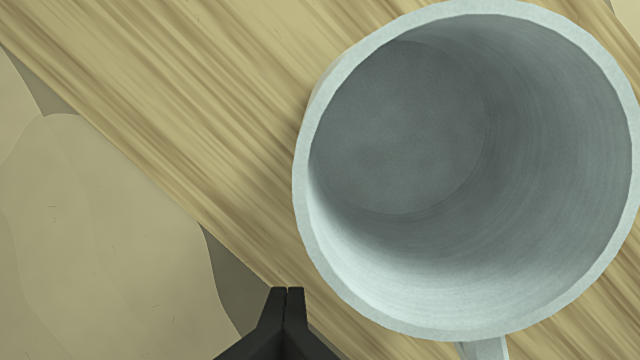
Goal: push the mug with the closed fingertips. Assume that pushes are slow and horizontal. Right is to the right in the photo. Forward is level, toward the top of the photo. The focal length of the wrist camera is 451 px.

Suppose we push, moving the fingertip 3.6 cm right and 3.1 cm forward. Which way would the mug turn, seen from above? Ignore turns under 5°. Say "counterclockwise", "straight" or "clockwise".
straight

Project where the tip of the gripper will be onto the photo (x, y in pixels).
(399, 217)

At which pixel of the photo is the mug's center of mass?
(420, 160)
